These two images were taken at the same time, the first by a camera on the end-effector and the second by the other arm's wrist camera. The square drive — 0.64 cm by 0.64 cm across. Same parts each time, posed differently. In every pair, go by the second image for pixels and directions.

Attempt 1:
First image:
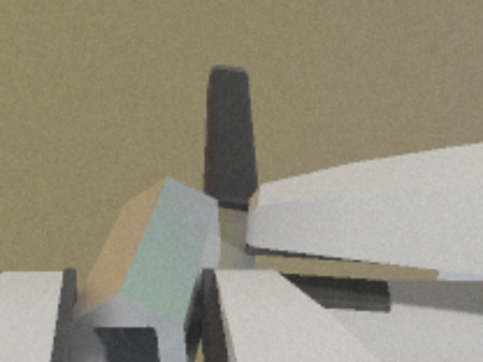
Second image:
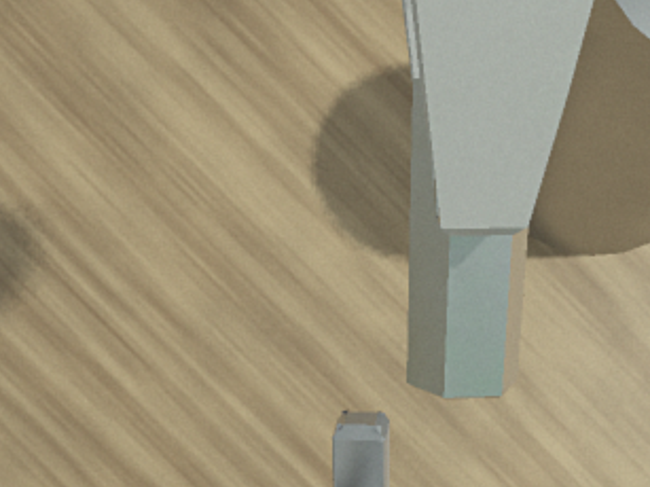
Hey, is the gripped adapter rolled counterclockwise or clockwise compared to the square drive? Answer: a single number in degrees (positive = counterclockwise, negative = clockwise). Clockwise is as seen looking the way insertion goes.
12.9
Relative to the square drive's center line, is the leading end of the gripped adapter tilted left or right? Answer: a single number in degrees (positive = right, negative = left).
-0.2
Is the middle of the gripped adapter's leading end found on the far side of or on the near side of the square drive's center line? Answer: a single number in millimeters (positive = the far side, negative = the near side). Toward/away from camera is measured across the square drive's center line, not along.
9.1

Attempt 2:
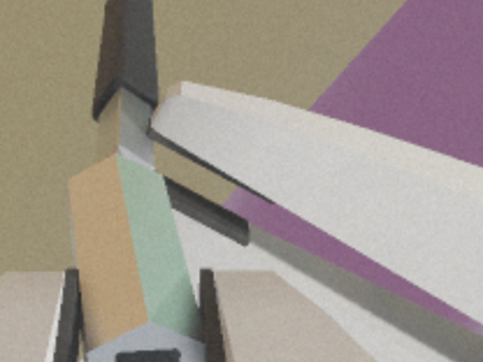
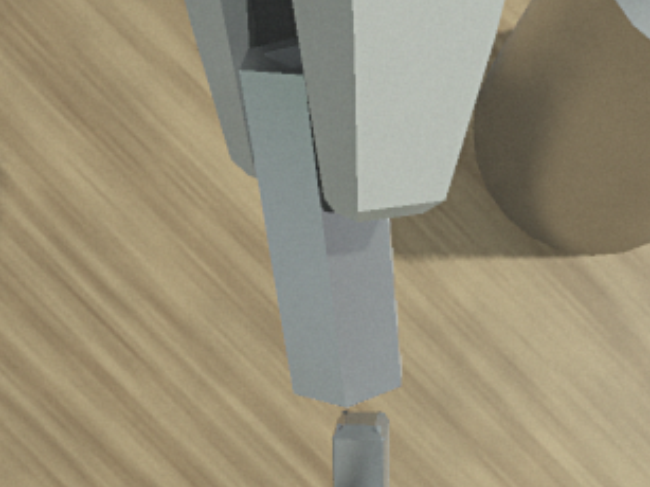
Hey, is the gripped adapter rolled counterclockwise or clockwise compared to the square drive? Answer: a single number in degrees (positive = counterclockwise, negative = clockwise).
34.8
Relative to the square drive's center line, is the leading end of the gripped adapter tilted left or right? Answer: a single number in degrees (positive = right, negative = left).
5.1
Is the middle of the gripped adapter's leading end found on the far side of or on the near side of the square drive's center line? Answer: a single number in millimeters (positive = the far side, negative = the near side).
0.4

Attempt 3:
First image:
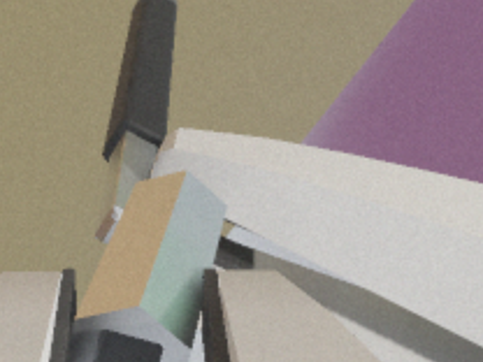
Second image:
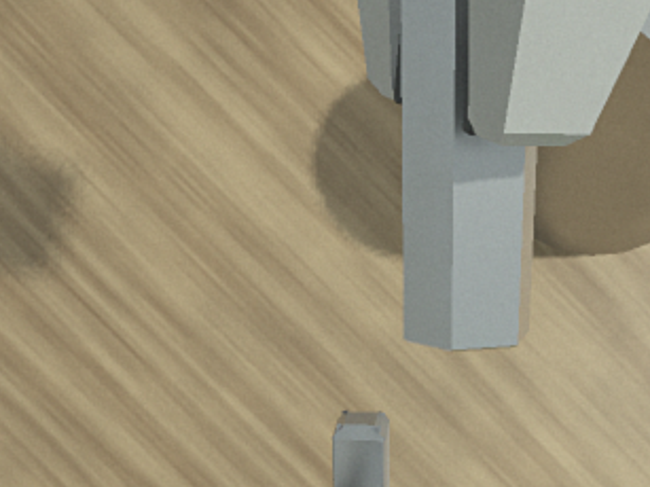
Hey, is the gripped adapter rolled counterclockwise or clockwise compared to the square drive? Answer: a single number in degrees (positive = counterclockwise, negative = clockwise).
17.8
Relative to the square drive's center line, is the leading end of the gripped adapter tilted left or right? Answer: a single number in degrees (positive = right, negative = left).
1.3
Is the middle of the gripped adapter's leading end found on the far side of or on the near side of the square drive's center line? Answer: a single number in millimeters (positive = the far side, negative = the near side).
-3.4
